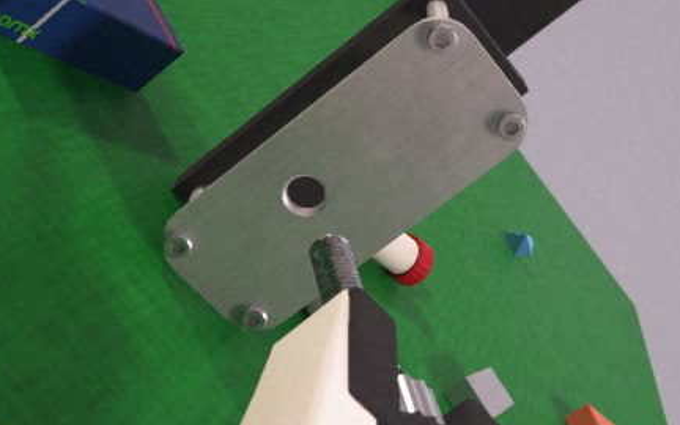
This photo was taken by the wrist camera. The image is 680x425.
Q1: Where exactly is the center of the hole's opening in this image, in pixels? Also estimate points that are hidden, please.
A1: (305, 195)
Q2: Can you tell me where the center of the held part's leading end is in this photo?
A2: (329, 249)
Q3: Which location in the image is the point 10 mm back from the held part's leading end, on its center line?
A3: (339, 282)
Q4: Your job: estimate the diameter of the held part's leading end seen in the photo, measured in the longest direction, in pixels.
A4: 40
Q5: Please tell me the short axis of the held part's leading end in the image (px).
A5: 30
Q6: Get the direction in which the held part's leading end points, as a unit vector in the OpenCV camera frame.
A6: [-0.31, -0.61, 0.73]
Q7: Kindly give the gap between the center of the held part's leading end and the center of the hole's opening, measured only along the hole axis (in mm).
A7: 33.0
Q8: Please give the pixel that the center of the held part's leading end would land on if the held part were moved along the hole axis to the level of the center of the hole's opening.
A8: (339, 185)
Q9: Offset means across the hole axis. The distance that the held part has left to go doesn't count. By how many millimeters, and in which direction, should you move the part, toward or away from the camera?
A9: 4.0 mm away from the camera
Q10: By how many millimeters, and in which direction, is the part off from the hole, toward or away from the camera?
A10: 4.0 mm toward the camera
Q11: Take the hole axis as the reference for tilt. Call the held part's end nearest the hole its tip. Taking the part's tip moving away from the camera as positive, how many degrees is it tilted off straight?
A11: -11°
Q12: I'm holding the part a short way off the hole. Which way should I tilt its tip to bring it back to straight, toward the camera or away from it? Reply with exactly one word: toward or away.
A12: away
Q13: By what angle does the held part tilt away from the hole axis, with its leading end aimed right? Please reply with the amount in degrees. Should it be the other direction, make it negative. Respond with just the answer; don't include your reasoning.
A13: -16
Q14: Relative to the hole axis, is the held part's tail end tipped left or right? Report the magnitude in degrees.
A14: 16° right
